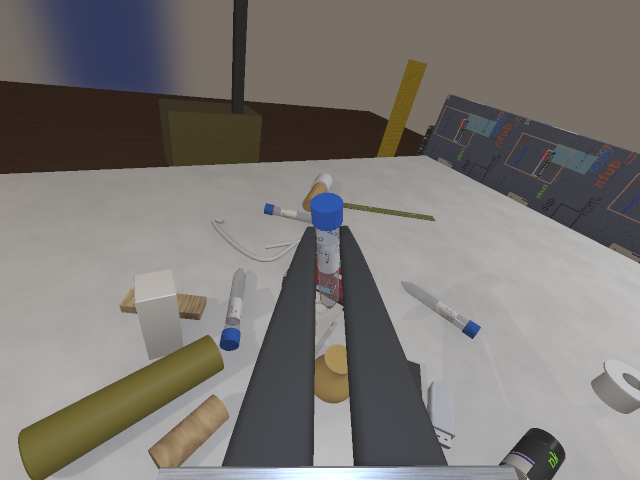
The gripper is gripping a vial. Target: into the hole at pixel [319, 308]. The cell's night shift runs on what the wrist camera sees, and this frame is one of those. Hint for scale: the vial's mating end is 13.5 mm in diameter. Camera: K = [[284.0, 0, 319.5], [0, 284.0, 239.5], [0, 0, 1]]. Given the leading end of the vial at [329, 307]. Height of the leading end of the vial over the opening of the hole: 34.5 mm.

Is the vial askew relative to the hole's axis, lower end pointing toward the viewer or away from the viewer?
Away
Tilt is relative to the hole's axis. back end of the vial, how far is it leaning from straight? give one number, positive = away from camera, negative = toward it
-13°
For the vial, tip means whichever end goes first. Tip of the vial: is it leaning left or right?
Right.
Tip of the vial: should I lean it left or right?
Left.
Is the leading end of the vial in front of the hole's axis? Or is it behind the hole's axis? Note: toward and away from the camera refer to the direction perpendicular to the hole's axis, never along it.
In front
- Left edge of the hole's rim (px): [312, 305]
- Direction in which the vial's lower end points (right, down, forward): [0.04, 0.71, 0.71]
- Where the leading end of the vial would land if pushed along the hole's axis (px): [320, 334]
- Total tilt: 17°
